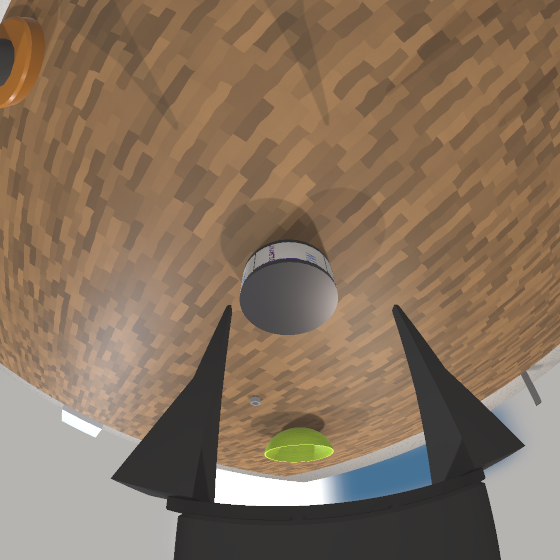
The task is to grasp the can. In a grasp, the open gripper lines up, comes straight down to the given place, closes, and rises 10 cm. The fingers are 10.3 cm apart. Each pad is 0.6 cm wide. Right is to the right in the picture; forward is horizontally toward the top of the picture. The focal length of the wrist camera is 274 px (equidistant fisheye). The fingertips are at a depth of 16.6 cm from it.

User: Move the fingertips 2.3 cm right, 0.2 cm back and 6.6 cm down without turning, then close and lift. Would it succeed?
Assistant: No

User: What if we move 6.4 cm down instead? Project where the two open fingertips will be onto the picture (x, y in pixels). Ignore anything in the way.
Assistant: (242, 252) and (368, 253)

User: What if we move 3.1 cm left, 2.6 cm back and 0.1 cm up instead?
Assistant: (193, 335) and (342, 336)

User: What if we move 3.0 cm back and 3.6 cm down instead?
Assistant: (241, 303) and (370, 303)

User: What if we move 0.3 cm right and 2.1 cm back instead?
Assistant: (240, 330) and (388, 328)
